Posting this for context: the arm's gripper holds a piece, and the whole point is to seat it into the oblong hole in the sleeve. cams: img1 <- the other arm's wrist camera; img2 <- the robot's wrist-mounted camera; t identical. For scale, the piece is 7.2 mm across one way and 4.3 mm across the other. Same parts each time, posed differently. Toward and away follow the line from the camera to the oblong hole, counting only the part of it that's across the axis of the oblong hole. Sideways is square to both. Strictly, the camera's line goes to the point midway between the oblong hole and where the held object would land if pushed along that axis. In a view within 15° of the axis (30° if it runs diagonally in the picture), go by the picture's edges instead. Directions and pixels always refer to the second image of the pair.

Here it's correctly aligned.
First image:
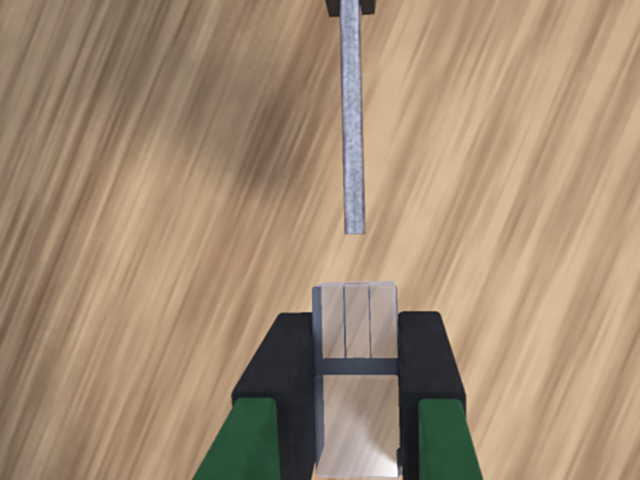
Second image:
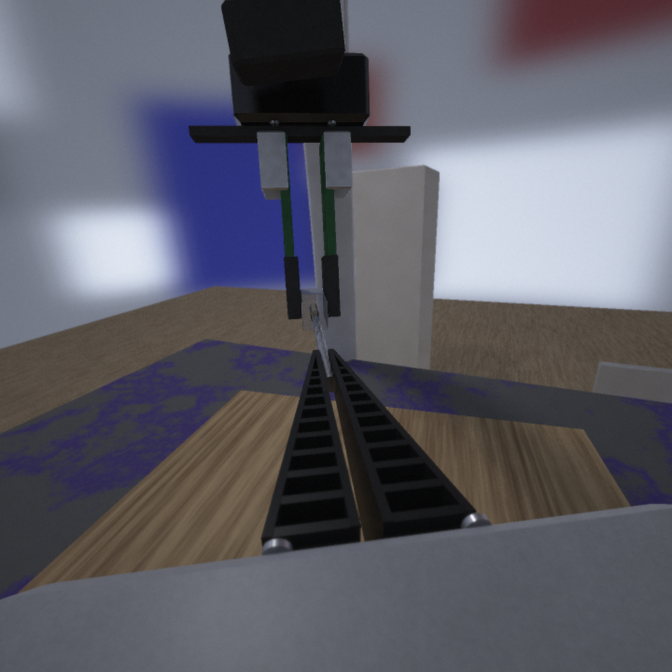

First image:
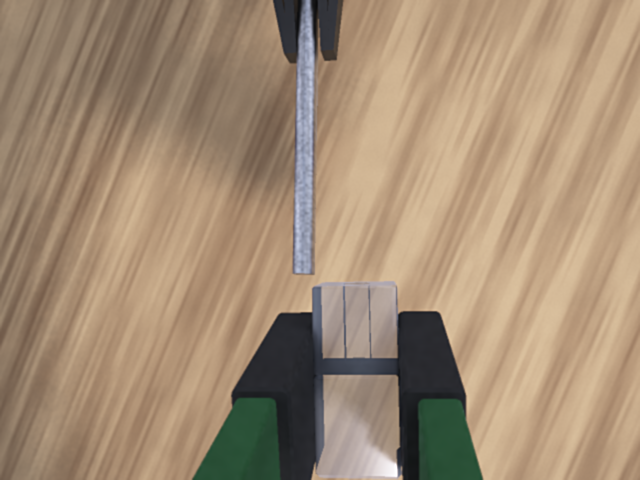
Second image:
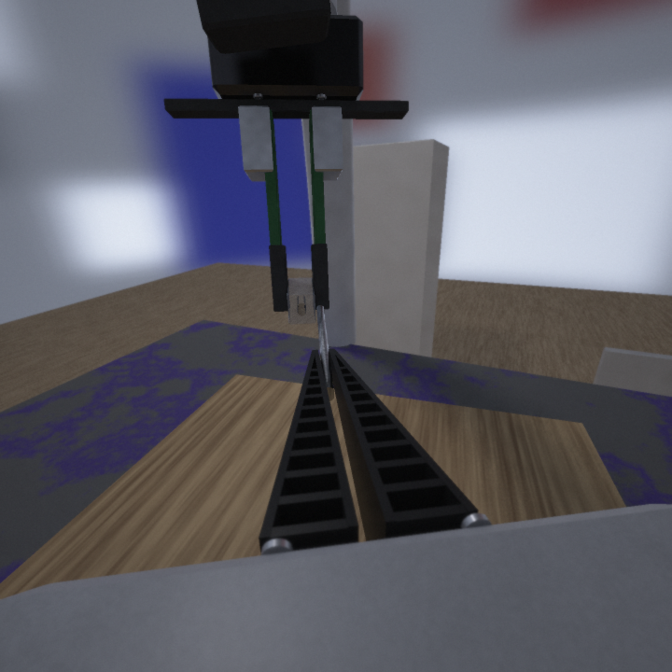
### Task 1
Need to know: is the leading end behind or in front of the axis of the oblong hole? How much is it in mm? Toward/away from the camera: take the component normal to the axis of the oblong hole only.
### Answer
1.2 mm behind

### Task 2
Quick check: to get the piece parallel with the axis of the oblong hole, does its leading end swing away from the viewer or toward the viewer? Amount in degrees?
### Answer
5° away

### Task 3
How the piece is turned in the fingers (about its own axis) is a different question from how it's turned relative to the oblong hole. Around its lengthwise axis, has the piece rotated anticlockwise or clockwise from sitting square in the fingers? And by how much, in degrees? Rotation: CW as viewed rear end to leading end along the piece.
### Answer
0°

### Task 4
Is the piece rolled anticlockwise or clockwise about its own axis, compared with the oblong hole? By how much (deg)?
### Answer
0°
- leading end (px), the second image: (320, 310)
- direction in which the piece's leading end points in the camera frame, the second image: [-0.08, -0.50, 0.86]

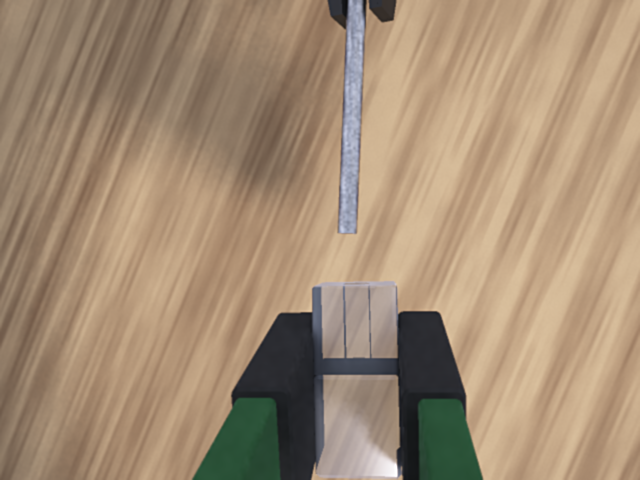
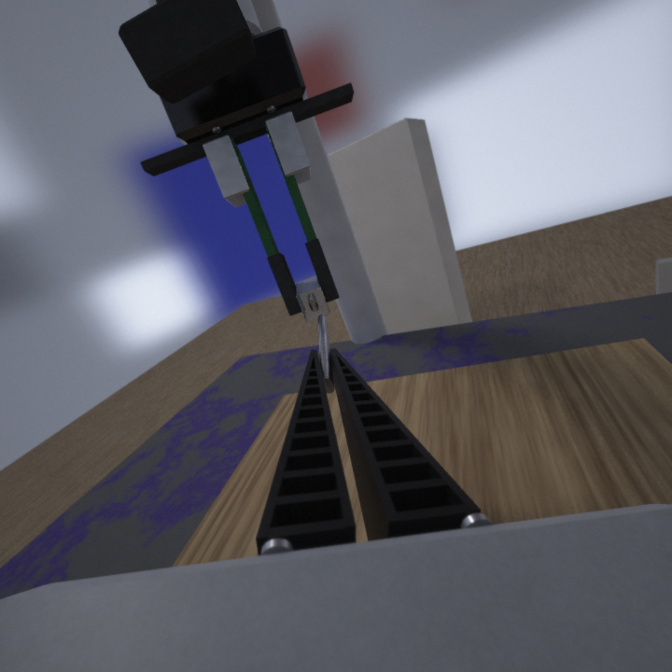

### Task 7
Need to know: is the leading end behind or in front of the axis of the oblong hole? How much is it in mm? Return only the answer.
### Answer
6.9 mm behind

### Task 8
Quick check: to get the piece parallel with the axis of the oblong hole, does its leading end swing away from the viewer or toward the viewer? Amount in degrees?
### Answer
0°

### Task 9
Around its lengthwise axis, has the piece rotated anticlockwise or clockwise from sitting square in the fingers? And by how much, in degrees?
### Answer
22° anticlockwise

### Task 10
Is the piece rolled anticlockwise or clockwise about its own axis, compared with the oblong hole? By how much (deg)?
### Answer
4° anticlockwise
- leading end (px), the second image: (322, 319)
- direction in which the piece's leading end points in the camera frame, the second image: [-0.06, -0.38, 0.92]

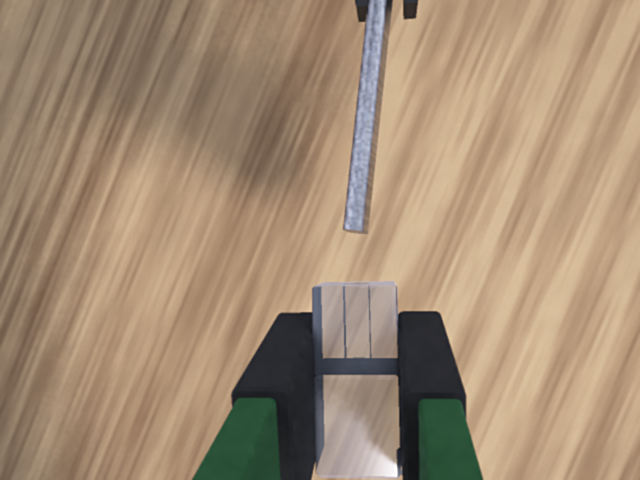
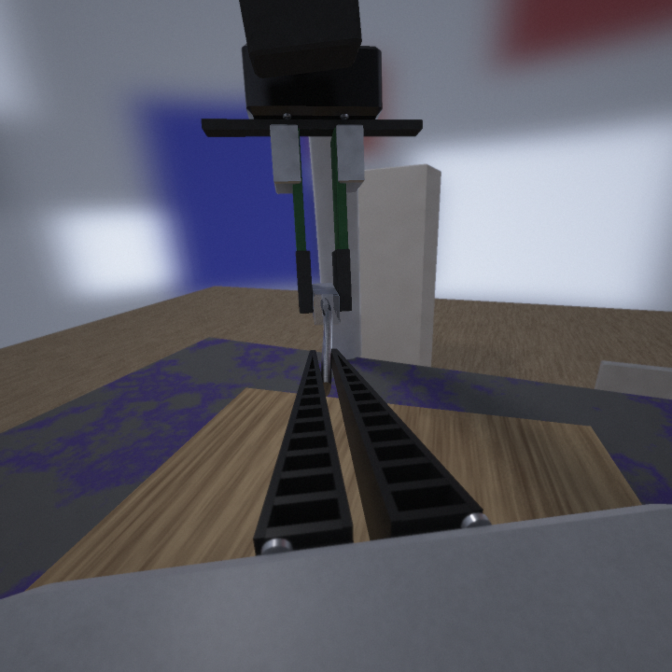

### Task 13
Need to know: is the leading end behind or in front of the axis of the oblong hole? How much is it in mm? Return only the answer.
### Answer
0.1 mm behind

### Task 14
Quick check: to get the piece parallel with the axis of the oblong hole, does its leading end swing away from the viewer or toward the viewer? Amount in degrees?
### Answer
2° away

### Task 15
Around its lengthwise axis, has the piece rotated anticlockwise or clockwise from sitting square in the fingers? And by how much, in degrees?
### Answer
16° clockwise

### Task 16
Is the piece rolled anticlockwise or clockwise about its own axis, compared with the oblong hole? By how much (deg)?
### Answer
16° clockwise
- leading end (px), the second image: (328, 316)
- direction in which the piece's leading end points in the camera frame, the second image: [0.00, -0.43, 0.90]

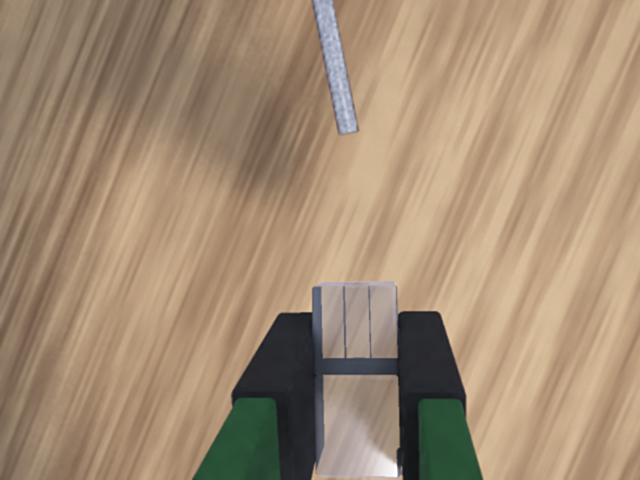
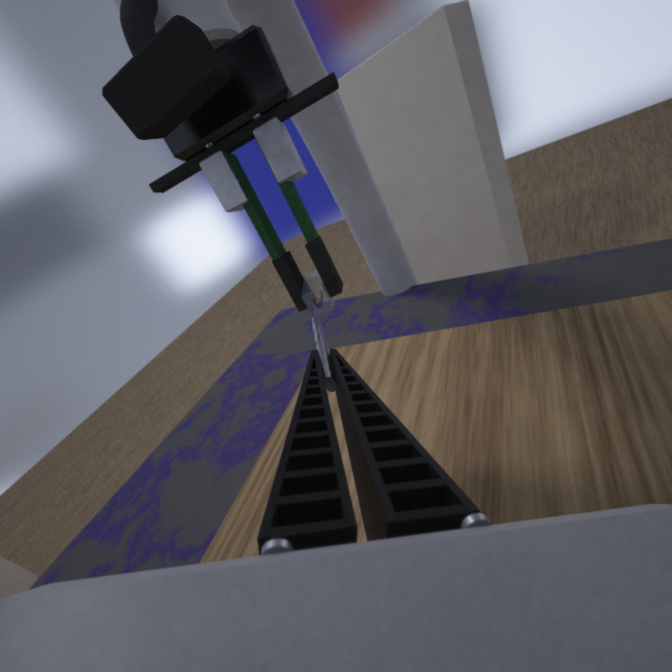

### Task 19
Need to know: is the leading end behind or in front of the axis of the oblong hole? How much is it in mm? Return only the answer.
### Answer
2.9 mm in front

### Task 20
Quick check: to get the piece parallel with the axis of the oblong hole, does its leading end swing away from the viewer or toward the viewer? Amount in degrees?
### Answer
11° toward

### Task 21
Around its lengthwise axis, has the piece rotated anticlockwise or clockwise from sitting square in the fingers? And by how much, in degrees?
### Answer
29° anticlockwise

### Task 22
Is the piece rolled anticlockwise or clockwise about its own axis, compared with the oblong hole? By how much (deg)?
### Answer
4° anticlockwise
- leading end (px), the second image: (316, 321)
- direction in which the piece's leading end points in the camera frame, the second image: [-0.13, -0.36, 0.92]

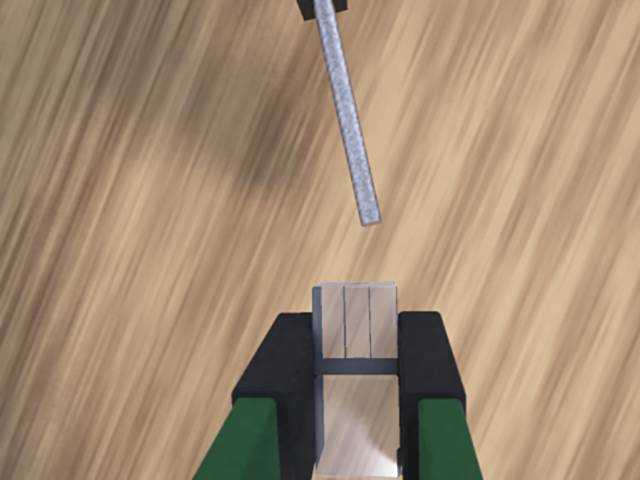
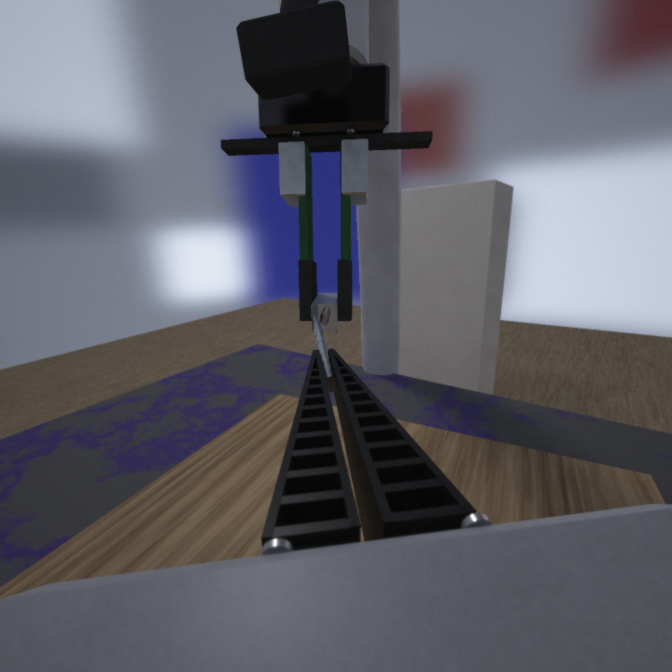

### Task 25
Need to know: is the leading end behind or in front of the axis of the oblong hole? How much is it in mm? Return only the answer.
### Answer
0.3 mm in front

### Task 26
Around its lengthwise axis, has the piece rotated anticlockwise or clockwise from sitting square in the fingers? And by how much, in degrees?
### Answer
0°

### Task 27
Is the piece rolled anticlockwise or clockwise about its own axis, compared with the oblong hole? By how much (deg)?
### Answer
0°
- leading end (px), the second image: (316, 321)
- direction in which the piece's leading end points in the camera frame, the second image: [-0.13, -0.36, 0.92]
